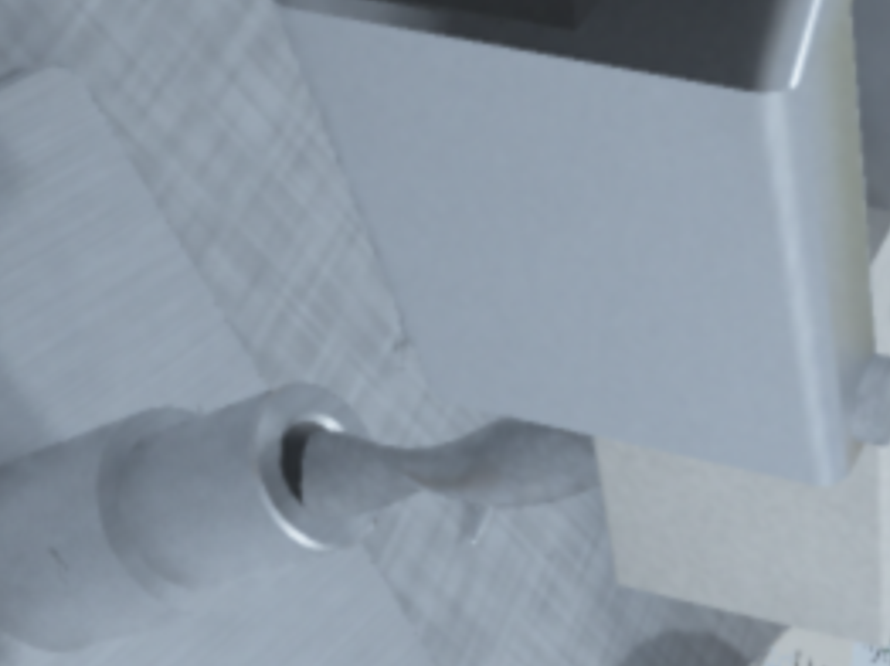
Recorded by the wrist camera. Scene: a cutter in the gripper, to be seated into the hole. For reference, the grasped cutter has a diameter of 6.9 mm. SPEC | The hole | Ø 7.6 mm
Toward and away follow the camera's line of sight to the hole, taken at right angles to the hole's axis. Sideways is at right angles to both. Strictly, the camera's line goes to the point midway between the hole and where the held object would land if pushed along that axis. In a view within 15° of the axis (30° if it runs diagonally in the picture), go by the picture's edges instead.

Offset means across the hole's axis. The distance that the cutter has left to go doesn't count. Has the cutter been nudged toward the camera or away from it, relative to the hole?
Toward it

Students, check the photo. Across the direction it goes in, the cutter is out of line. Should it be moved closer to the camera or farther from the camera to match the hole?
Farther

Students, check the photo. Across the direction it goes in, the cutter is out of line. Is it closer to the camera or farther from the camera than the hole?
Closer

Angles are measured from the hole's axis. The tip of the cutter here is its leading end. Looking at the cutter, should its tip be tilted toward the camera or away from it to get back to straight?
away

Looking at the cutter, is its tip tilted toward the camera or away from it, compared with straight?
toward

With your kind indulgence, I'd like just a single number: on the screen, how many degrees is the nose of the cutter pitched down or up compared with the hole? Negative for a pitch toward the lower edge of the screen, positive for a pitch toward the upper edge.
+11°
